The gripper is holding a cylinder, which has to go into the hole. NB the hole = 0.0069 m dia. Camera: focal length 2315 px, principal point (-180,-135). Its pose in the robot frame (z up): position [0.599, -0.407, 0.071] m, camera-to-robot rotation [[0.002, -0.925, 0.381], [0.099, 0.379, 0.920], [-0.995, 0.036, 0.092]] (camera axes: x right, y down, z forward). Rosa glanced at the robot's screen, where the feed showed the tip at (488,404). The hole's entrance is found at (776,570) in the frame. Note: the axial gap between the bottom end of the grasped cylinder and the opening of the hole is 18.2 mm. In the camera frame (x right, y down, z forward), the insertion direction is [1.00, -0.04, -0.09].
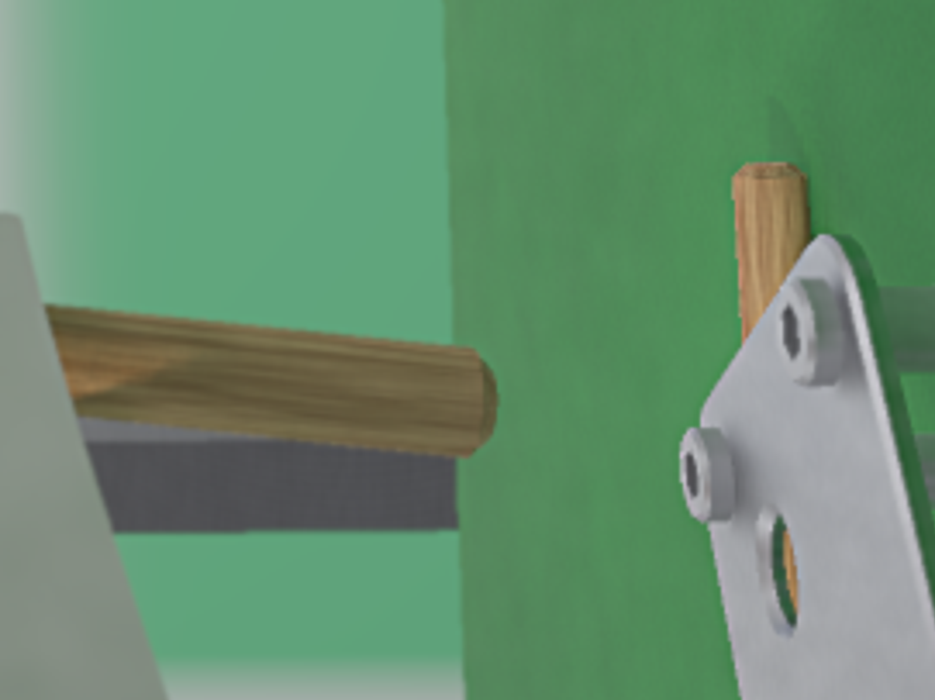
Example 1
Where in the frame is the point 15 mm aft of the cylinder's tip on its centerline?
(238,378)
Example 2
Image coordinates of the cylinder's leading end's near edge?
(497,403)
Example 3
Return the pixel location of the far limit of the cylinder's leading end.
(478,405)
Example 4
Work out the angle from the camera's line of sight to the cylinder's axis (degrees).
75 degrees
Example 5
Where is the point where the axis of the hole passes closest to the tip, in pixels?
(476,573)
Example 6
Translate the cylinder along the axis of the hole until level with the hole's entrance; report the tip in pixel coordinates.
(801,400)
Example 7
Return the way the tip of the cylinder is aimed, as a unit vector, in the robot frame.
[-0.10, 0.10, -0.99]
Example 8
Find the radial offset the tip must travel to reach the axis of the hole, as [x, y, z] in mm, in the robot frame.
[-8.8, 10.0, 0.0]
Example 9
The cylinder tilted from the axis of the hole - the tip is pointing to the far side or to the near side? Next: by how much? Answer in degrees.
far side, 5 degrees
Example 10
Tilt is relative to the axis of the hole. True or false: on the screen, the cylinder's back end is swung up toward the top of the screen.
True
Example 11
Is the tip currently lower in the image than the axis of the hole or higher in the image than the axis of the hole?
higher
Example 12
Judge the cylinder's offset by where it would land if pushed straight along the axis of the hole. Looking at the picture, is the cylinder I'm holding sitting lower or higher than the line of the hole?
higher
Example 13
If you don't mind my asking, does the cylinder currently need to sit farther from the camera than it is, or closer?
farther
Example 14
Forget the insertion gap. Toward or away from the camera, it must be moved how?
Away from the camera
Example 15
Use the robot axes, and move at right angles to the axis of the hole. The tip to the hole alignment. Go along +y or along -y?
+y
